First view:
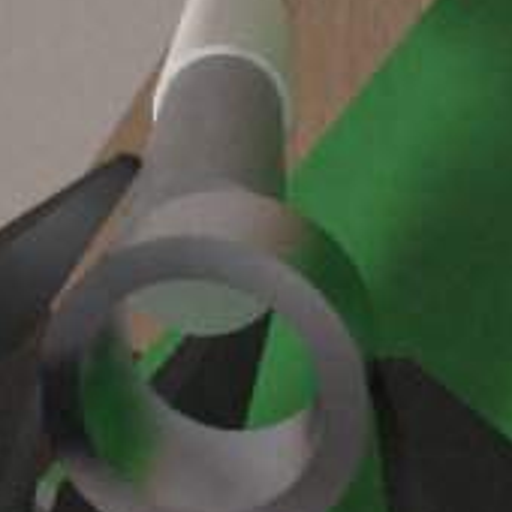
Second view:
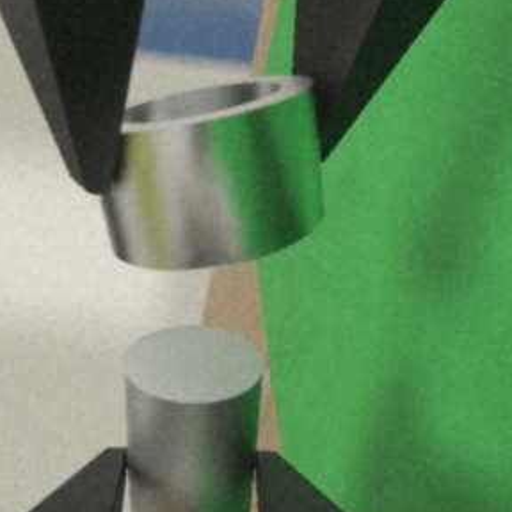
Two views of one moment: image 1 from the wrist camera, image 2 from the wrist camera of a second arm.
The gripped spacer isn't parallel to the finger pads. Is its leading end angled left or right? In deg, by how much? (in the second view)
right, 10.3 degrees
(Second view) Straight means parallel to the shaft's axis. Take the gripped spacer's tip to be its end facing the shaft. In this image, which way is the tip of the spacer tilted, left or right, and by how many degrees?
Right, 11.1 degrees
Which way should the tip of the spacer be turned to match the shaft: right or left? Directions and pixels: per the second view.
Left
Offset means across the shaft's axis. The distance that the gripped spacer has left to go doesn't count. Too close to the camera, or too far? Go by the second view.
Too far.
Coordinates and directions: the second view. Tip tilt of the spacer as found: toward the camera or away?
As found, the tip is tilted 2.2° toward the camera.
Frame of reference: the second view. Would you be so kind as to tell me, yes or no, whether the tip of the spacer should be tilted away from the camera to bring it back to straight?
Yes
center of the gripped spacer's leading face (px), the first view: [230, 331]
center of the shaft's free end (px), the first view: [201, 257]
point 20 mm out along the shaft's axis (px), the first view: [189, 338]
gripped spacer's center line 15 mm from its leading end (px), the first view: [202, 388]
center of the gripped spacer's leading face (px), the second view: [215, 227]
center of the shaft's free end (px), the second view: [193, 360]
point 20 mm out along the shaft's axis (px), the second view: [195, 240]
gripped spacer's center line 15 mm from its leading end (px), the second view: [198, 120]
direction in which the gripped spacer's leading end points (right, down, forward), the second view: [0.18, 0.87, 0.45]
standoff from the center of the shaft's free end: 20.6 mm
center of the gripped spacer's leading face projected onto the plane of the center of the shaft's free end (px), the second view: [211, 348]
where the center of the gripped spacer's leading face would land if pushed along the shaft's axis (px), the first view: [236, 249]
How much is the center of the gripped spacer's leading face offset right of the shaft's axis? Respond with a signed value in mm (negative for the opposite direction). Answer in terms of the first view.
4.2
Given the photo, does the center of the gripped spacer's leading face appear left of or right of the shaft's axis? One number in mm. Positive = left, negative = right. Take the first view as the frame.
-4.2
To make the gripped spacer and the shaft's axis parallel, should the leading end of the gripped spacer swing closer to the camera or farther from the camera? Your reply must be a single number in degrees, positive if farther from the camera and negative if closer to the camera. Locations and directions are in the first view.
-7.4
